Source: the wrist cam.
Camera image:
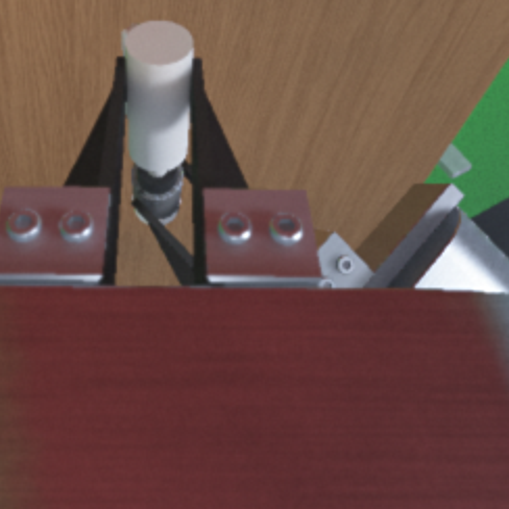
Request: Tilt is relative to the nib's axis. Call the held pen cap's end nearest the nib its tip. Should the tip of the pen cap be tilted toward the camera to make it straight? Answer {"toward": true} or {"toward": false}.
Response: {"toward": false}
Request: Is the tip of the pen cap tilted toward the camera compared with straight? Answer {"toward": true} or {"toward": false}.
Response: {"toward": true}
